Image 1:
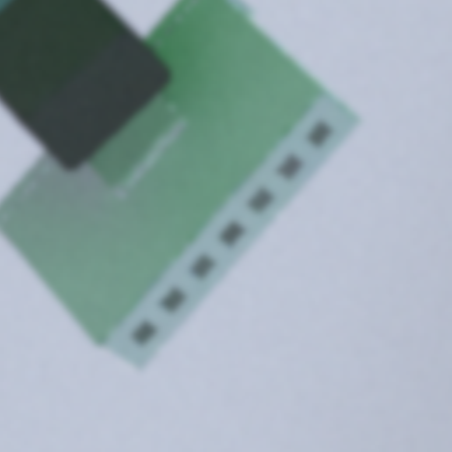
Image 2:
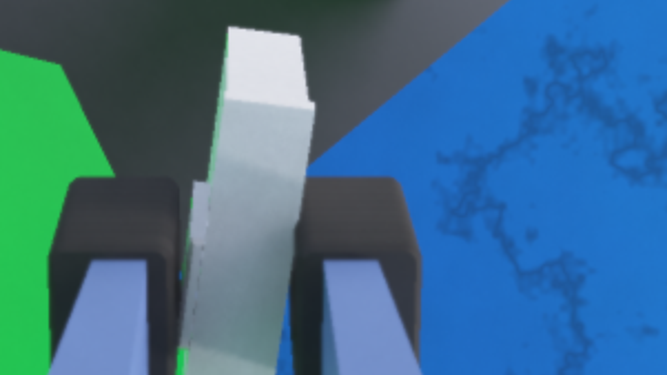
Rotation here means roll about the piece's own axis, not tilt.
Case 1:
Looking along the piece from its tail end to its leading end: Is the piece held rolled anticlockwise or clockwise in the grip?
clockwise

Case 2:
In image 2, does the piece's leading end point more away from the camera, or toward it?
away
